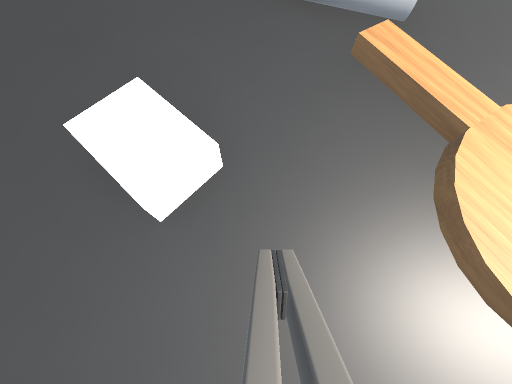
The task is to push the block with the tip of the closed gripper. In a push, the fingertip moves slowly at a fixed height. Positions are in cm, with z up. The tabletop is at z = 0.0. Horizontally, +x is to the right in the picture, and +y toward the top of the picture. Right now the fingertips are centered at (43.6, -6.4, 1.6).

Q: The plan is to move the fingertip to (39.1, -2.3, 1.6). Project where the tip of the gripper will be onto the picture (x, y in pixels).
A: (173, 169)

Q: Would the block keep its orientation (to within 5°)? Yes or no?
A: Yes

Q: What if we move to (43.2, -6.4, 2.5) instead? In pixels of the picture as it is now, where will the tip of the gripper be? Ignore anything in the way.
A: (266, 259)

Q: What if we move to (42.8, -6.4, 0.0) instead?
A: (254, 266)

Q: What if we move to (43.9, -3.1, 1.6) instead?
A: (278, 186)
